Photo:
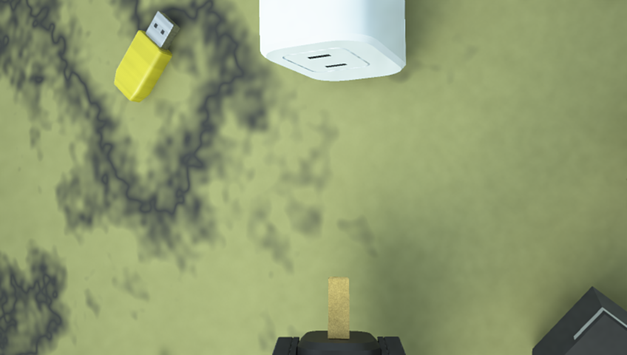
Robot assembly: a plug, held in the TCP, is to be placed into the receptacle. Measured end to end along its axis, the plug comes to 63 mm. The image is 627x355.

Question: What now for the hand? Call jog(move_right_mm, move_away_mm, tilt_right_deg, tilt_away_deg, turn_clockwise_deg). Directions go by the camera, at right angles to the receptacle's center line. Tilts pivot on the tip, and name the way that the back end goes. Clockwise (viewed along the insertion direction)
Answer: jog(-2.0, -4.5, 1, 11, -23)
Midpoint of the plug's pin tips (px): (338, 277)
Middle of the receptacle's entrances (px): (327, 61)
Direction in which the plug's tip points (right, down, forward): [0.01, -0.98, 0.19]
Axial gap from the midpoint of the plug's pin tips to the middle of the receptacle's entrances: 67.4 mm
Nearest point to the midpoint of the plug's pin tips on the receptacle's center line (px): (332, 280)
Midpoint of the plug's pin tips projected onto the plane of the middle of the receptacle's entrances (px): (334, 64)
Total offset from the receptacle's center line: 4.9 mm
